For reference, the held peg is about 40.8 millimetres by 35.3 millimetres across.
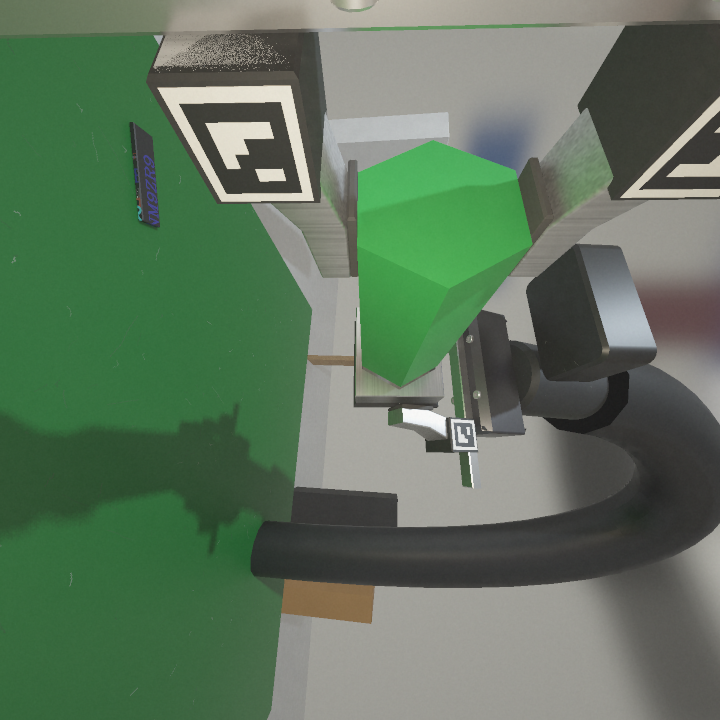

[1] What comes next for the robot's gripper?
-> It's lined up and straight, so guide it straight in.
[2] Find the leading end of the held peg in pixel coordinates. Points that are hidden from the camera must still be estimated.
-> (398, 345)
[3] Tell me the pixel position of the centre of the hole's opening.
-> (397, 349)
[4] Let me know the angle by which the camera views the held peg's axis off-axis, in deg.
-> 23
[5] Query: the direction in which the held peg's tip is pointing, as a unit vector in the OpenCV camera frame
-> [0.02, 0.32, 0.95]
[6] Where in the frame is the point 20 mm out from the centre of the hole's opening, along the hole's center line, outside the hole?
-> (402, 332)
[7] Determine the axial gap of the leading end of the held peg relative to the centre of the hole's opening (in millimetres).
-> 4.9
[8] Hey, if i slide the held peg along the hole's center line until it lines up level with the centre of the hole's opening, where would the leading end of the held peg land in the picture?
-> (397, 349)
